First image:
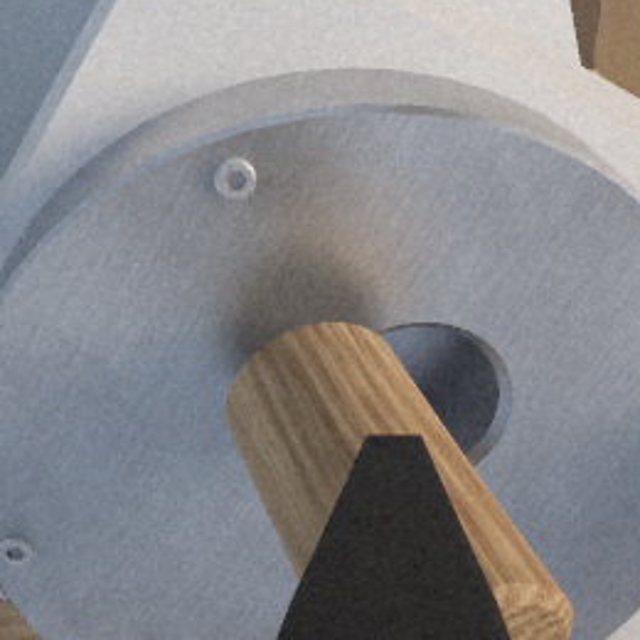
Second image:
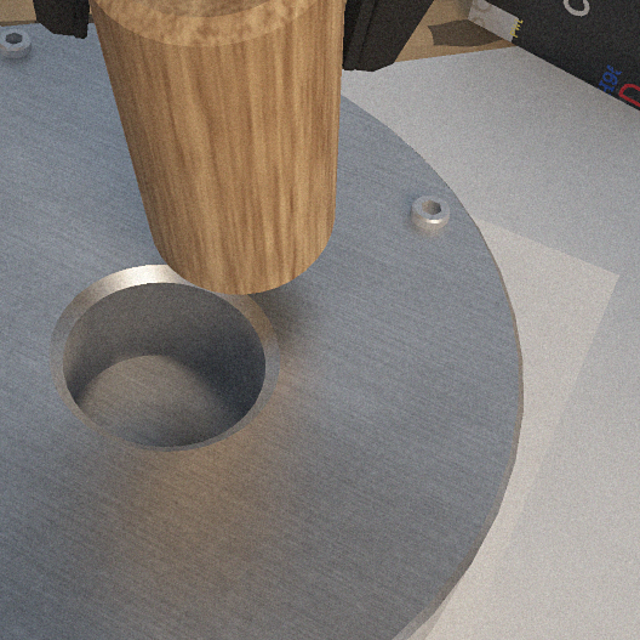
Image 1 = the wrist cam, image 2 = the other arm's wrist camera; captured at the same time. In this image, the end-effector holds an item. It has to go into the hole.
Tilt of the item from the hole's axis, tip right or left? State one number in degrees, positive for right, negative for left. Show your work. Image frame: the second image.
Tip at [242, 217]
30 mm back along its center line: [229, 100]
If it were straight, that would be at [262, 59]
The difference has a component of 29.6 px left
At about 7.63 px/mm, that's 29.6 / 7.63 = 3.9 mm
Its back end leans asin(3.9 / 30) = 7° that way, so its tip points right
So: 7
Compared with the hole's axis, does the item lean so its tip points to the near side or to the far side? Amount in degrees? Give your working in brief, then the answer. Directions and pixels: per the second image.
If it were straight, the item would be seen about 44° from end-on
It's seen about 30° from end-on
Its back end leans 44 - 30 = 14° to the near side, so its tip points to the far side
So: 14° to the far side
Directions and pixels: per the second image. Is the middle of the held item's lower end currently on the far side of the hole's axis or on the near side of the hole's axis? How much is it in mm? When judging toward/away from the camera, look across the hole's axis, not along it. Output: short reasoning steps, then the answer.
The second image: tip at [242, 217], hole at [164, 352]
The first image: tip at [309, 387], hole at [414, 410]
Let g be the gap along the axis, d the offset away from the second image's camera, and s the offset to the right in the second image
s ≈ 9.8 mm
In the second image it looks 21.5 mm out along the axis: 0.6 g + 0.8 d - 0.04 s = 21.5
In the first image it looks -8.8 mm out along the axis: 0.55 g - 0.33 d - 0.76 s = -8.8
Solving: g = 9.6 mm, d = 20.1 mm
So: 20.1 mm to the far side
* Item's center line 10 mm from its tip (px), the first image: [331, 426]
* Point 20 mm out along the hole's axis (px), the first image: [438, 474]
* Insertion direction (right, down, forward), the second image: [-0.04, 0.59, 0.81]
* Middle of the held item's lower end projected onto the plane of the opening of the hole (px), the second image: [236, 259]
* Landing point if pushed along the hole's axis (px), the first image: [303, 358]
